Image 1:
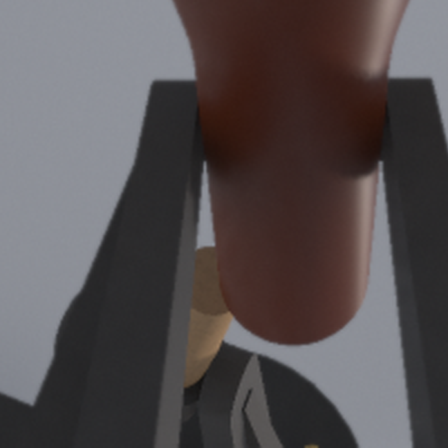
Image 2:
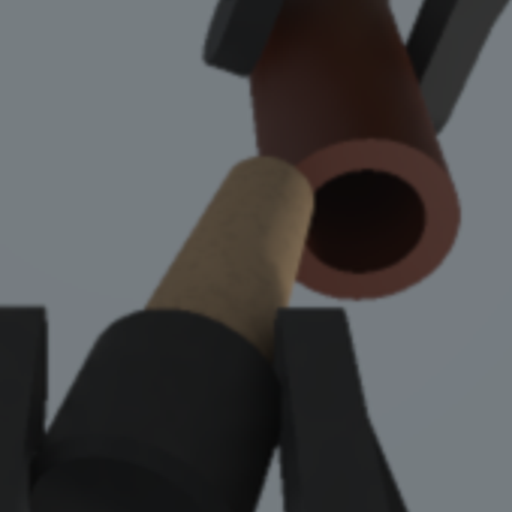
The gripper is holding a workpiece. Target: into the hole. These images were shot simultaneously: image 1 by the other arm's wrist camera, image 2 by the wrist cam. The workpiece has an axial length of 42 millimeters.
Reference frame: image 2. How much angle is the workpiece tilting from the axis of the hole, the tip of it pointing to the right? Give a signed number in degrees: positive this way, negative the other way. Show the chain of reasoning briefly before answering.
Tip at x=268, y=196
30 mm back along its center line: x=176, y=410
If it were straight, that would be at x=296, y=421
The difference has a component of 116.2 px to the left
At about 13.59 px/mm, that's 116.2 / 13.59 = 8.6 mm
Its rear end leans asin(8.6 / 30) = 17° that way, so its tip points to the right
So: 17

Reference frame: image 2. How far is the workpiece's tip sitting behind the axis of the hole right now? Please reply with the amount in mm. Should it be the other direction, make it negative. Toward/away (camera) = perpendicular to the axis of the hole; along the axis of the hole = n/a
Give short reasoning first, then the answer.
Image 2: tip at x=268, y=196, hole at x=363, y=222
Image 1: tip at x=212, y=279, hole at x=293, y=271
Let g be the gap along the axis, d the offset away from image 2's camera, and s the offset to the right in image 2
s ≈ -8.3 mm
In image 2 it looks -4.2 mm out along the axis: 0.57 g + 0.82 d + 0.05 s = -4.2
In image 1 it looks 0.9 mm out along the axis: 0.46 g - 0.75 d + 0.48 s = 0.9
Solving: g = 1.4 mm, d = -5.6 mm
So: -5.6
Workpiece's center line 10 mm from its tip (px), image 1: x=196, y=307
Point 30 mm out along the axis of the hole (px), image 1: x=294, y=372
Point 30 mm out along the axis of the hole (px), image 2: x=416, y=448
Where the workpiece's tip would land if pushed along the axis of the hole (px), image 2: x=267, y=188
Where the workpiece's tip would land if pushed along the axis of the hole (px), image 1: x=211, y=274

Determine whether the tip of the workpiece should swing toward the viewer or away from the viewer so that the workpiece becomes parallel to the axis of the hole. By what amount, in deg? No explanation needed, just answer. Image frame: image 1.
8° away

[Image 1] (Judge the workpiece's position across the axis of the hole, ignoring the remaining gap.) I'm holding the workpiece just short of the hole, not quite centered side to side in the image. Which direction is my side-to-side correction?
Rightward.
